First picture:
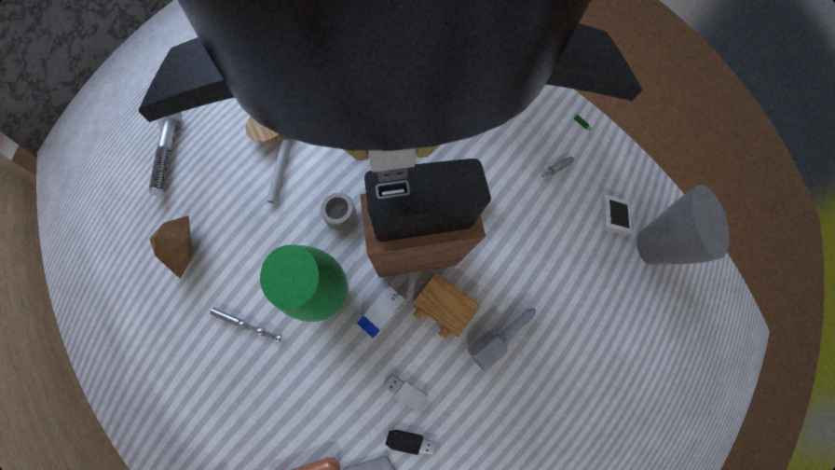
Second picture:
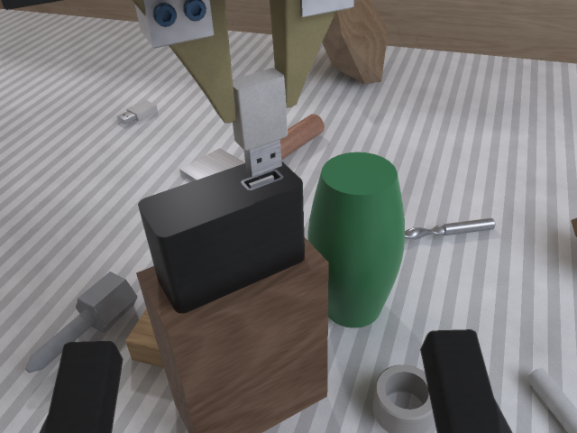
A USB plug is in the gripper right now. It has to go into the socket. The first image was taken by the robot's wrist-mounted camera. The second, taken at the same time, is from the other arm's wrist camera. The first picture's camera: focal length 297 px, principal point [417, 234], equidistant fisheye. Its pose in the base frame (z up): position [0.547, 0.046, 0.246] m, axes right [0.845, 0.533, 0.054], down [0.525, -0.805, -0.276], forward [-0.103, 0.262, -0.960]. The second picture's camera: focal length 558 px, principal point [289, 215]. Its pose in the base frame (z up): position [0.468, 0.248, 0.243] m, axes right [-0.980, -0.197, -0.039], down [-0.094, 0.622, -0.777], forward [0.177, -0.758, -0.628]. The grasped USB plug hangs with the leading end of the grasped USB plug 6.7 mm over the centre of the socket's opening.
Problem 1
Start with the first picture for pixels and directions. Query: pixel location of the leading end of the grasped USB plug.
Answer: [392, 175]

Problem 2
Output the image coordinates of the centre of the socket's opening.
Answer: [392, 189]

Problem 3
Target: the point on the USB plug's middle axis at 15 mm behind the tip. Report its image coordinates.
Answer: [392, 157]

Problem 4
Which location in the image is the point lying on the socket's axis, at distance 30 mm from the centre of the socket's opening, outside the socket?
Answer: [390, 153]

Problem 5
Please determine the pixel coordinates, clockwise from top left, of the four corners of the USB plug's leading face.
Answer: [377, 173], [405, 169], [407, 178], [379, 182]

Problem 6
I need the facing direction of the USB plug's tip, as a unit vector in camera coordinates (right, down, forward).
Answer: [-0.07, 0.28, 0.96]

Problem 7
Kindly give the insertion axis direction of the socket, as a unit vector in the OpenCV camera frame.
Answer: [-0.05, 0.28, 0.96]

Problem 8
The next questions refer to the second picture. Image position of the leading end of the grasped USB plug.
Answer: [264, 168]

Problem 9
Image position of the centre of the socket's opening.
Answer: [262, 179]

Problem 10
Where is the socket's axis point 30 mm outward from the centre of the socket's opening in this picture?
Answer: [256, 104]

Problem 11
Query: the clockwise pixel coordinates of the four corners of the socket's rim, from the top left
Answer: [243, 181], [274, 170], [281, 177], [249, 189]

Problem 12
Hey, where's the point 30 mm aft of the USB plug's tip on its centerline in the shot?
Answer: [256, 89]

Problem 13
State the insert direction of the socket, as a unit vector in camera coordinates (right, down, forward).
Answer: [0.04, 0.78, 0.63]

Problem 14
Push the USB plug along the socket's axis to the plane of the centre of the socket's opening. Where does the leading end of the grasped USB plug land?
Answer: [265, 184]

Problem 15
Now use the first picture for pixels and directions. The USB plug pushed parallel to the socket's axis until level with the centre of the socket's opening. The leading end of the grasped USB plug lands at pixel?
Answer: [392, 182]

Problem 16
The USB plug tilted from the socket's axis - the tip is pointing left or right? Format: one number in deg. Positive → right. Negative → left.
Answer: -1

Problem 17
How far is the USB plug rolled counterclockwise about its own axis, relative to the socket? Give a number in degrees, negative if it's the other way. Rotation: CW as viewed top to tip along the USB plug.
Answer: 0

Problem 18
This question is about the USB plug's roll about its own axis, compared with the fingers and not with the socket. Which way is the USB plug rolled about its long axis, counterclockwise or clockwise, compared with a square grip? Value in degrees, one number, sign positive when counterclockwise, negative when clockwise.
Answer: +6

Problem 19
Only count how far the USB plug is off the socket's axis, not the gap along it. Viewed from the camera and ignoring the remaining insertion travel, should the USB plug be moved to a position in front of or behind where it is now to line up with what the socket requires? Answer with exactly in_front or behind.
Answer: in_front
